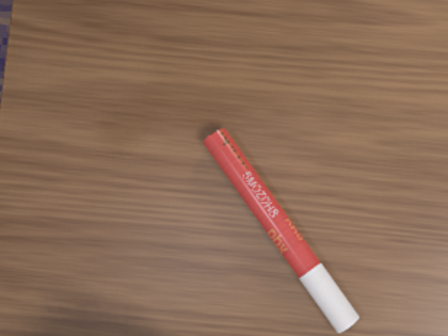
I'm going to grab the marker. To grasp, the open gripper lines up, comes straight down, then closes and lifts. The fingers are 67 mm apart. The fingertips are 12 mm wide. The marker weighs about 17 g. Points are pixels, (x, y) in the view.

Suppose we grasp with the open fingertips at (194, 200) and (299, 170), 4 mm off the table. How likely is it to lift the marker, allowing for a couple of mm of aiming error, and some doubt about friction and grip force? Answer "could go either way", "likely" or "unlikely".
likely
